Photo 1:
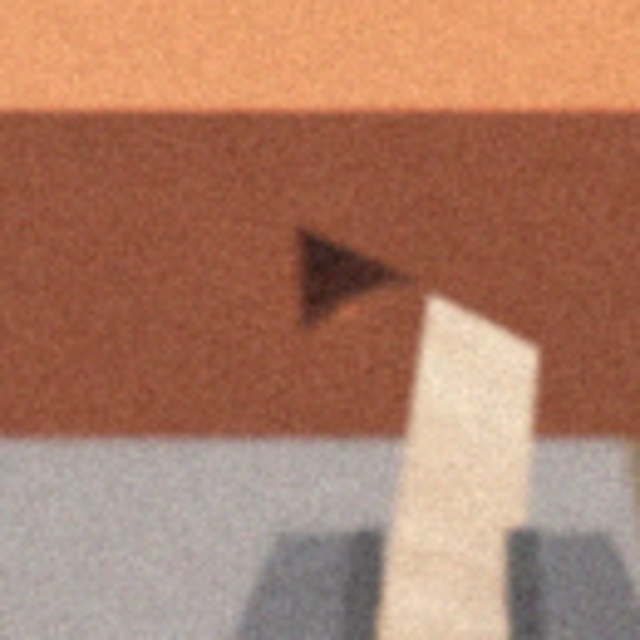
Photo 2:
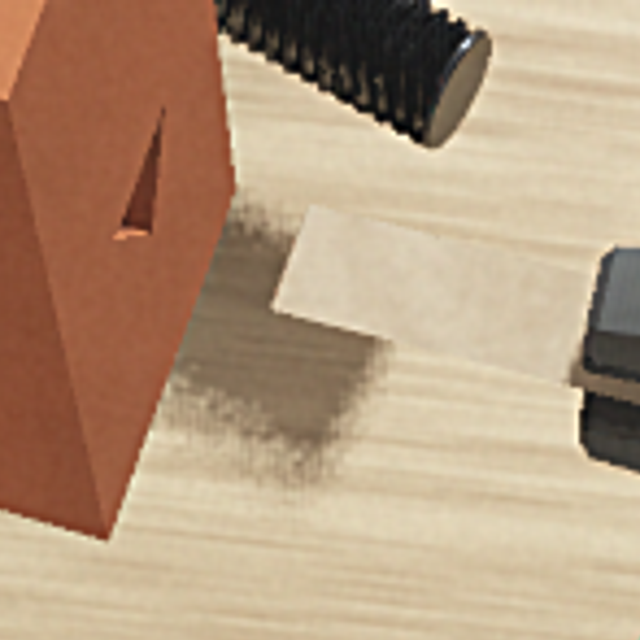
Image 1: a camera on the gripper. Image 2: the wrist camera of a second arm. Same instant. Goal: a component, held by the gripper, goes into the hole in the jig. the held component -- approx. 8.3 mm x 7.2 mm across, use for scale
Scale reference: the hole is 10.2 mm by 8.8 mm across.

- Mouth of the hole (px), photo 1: (339, 282)
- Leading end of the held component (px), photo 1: (466, 343)
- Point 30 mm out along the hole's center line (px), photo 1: (318, 575)
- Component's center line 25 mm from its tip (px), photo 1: (433, 607)
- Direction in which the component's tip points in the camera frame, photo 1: [0.09, -0.58, 0.81]
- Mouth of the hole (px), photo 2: (144, 191)
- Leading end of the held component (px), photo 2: (292, 273)
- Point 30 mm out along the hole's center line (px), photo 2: (574, 317)
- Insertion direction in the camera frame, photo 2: [-0.95, -0.30, 0.06]
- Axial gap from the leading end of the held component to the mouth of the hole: 9 mm
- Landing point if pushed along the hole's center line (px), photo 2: (163, 235)
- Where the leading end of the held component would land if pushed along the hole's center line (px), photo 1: (465, 263)
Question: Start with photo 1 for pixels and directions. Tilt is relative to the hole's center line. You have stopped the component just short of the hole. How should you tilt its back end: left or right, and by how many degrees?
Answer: Right, 5°
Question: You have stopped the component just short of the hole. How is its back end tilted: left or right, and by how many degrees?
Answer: Left, 5°
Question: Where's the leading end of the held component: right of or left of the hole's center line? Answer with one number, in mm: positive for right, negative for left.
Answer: 9
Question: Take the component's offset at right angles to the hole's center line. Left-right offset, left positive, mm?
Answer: -9 mm
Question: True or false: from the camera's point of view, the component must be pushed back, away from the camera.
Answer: True
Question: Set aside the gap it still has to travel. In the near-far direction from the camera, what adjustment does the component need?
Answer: Move it farther from the camera.
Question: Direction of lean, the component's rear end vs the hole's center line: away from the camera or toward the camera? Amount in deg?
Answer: 0°
